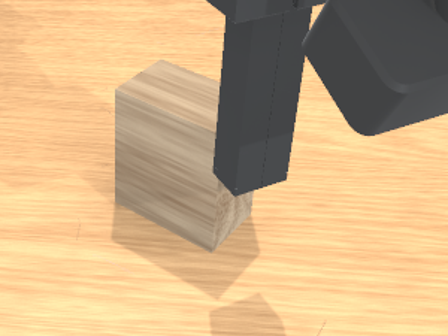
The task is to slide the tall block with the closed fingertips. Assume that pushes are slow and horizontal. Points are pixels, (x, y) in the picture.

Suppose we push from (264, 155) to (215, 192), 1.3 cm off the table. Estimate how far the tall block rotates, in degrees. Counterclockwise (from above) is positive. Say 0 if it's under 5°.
-33
